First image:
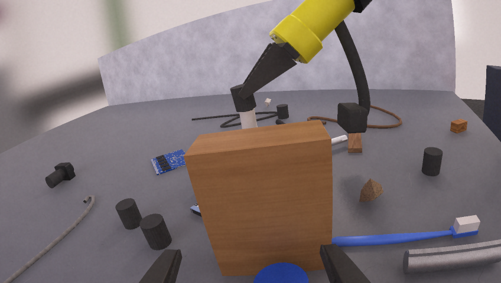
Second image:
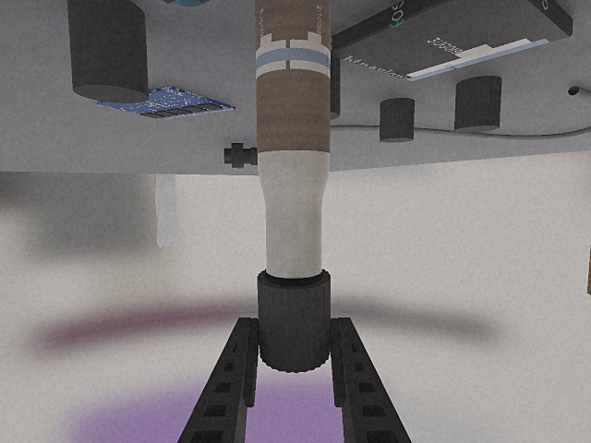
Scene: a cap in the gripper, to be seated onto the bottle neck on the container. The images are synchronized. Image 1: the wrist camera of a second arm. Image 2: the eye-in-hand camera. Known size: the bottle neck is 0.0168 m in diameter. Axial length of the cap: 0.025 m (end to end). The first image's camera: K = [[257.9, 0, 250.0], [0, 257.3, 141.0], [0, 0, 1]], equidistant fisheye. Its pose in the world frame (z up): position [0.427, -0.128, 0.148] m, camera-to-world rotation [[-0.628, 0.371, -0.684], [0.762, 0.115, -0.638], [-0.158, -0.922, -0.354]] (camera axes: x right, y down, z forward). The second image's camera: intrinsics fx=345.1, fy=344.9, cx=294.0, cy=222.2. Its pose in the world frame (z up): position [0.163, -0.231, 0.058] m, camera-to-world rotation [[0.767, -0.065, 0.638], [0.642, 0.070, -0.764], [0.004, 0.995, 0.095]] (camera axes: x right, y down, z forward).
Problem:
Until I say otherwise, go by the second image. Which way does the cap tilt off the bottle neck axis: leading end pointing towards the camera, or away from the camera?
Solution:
towards

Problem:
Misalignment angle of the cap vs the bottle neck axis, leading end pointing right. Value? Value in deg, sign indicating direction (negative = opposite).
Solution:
-0.4
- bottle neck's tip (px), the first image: (246, 109)
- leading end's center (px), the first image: (246, 108)
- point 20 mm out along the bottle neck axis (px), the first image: (243, 91)
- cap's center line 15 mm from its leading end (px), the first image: (242, 95)
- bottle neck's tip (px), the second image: (294, 271)
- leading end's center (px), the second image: (293, 275)
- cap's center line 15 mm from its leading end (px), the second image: (294, 321)
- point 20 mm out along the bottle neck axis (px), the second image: (294, 335)
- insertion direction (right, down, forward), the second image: [0.00, -1.00, -0.10]
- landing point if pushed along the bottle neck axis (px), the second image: (293, 271)
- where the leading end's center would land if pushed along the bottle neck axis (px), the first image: (246, 109)

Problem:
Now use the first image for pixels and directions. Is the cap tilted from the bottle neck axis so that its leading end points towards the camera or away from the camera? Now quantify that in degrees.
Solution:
0.1 degrees away
